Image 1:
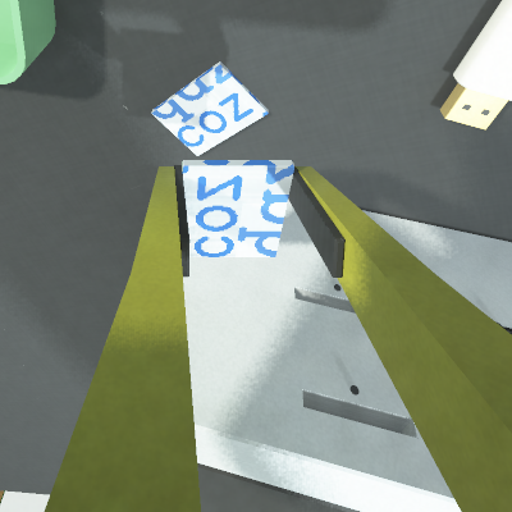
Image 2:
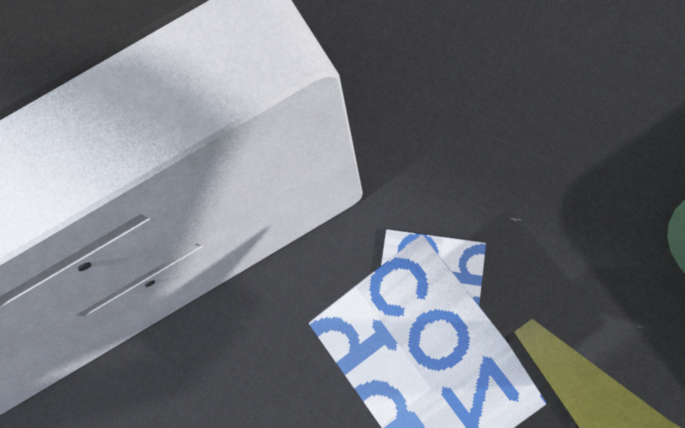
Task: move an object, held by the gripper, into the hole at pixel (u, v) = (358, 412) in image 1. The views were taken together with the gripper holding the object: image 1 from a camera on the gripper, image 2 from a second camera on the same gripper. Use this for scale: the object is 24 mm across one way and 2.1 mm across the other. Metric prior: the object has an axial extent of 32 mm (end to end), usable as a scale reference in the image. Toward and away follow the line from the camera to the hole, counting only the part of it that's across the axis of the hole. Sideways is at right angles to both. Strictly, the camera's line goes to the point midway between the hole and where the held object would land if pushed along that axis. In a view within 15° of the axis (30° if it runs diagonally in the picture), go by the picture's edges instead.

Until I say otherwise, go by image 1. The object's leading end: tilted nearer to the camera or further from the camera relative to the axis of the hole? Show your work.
Leading end at (227, 253)
30 mm back along its center line: (237, 169)
If it were straight, that would be at (251, 168)
The difference has a component of 7.3 px nearer to the camera
At about 3.2 px/mm, that's 7.3 / 3.2 = 2.3 mm
Its back end leans asin(2.3 / 30) = 4° that way, so its leading end points further from the camera
=> further
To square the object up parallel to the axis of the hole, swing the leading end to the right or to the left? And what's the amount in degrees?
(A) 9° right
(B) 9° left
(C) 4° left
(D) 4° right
C
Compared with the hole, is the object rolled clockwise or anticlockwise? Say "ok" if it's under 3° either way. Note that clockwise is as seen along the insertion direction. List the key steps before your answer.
Across its leading end, its midline runs from (180, 253) to (274, 254)
Matched to the hole, that would run from (180, 245) to (275, 262)
So it's rolled about 11° anticlockwise
=> anticlockwise
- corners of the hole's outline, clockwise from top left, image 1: (302, 389), (412, 418), (417, 438), (303, 407)
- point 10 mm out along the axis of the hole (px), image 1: (372, 392)
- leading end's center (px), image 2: (365, 279)
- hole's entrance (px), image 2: (68, 261)
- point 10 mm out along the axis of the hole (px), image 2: (98, 321)
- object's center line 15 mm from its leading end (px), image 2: (420, 353)
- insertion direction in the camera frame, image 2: [-0.51, -0.84, 0.21]
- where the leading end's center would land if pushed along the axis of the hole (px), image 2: (298, 168)
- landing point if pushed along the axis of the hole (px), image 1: (213, 304)
